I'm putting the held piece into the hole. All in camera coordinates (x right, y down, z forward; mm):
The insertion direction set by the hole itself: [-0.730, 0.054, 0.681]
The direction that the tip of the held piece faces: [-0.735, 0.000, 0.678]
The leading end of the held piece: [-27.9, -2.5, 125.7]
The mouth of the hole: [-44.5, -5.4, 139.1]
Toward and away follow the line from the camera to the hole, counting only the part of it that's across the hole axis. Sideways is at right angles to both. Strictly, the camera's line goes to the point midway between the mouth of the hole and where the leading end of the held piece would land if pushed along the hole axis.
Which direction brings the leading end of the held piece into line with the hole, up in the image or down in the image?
up
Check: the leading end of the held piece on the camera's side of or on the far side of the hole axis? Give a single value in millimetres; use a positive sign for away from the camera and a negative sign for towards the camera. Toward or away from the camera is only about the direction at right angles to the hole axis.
1.0
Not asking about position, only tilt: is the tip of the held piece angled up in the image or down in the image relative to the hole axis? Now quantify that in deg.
up, 3 deg
